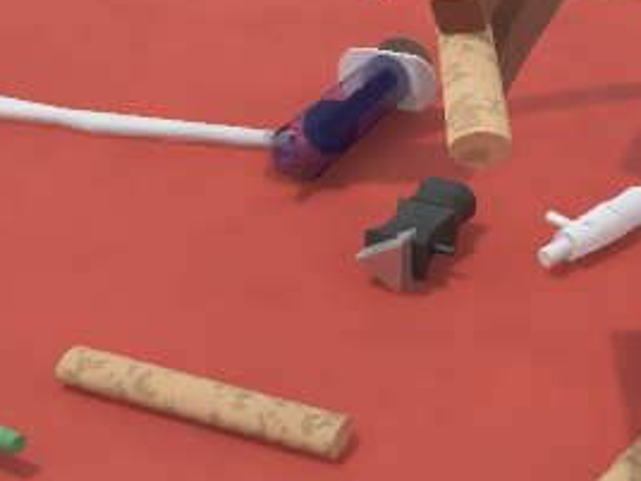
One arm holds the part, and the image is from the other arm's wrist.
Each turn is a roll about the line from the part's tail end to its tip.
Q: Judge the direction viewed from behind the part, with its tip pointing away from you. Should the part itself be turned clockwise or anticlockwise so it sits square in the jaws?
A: Clockwise

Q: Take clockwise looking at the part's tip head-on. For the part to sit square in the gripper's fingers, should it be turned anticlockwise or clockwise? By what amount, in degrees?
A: Anticlockwise, 17°
